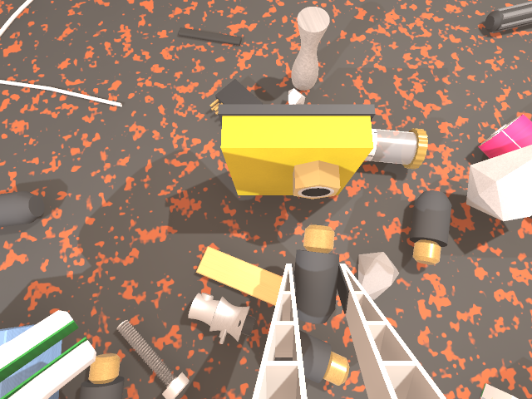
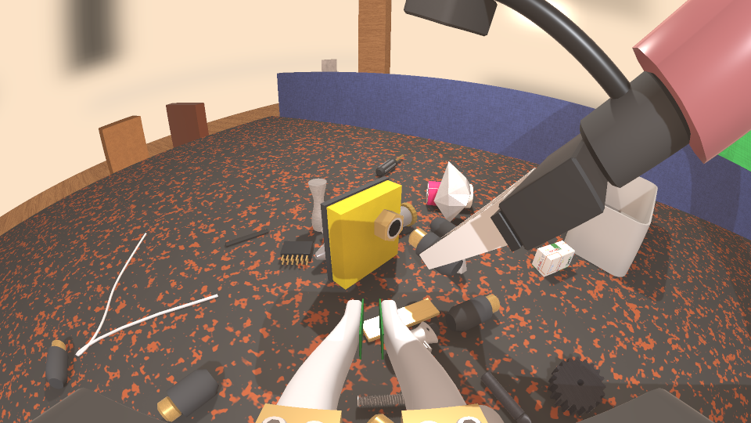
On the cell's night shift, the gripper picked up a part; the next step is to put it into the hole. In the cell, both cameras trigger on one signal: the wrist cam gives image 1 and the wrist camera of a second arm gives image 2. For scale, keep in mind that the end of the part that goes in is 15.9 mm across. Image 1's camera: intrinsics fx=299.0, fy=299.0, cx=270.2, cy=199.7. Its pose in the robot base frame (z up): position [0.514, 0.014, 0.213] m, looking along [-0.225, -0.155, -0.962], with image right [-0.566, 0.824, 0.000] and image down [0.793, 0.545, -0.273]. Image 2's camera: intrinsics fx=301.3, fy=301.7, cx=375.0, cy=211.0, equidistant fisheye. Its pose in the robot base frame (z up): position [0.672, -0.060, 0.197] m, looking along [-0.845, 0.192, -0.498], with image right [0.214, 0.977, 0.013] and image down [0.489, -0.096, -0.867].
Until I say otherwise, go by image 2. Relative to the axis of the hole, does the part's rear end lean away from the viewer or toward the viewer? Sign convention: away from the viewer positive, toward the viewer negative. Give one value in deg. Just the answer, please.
0
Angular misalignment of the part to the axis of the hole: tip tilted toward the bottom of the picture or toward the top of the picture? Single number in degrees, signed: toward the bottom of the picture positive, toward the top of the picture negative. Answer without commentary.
-10
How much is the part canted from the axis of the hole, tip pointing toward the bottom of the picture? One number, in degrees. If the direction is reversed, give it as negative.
-10
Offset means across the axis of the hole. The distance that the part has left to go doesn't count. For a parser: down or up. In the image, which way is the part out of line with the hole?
up
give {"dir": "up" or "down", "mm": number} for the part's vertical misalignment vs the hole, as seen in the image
{"dir": "up", "mm": 2}
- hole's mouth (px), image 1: [315, 192]
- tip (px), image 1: [320, 226]
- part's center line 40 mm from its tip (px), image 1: [313, 302]
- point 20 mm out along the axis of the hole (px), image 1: [317, 227]
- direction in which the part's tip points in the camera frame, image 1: [0.11, -0.98, 0.14]
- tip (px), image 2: [413, 234]
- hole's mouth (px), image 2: [394, 228]
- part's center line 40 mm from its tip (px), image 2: [448, 261]
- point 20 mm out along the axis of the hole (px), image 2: [412, 237]
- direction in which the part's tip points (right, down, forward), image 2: [-0.64, -0.50, 0.58]
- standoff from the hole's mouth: 20 mm
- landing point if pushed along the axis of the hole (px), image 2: [395, 226]
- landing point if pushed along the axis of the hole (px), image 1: [318, 191]
